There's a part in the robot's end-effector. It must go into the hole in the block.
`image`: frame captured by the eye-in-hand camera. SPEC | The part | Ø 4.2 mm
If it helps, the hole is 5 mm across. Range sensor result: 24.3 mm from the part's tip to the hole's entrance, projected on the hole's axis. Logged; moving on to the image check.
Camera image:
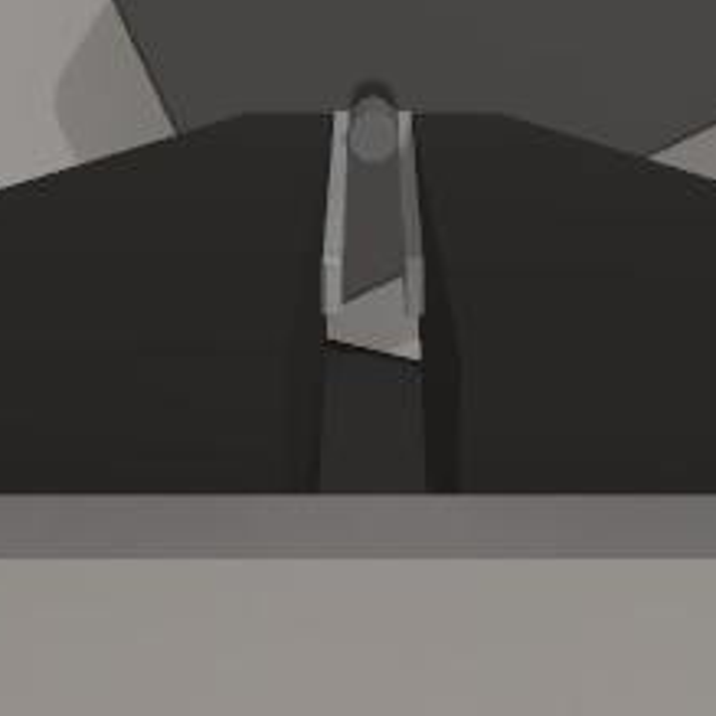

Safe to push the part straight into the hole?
Yes. It's lined up and straight, so push it straight in.
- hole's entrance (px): [372, 103]
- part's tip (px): [372, 117]
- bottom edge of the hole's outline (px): [372, 124]
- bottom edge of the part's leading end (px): [372, 138]
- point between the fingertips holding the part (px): [372, 132]
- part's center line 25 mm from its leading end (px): [372, 137]
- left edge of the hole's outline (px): [351, 103]
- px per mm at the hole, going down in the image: 8.4
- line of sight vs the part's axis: 4°
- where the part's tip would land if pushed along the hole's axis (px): [372, 104]
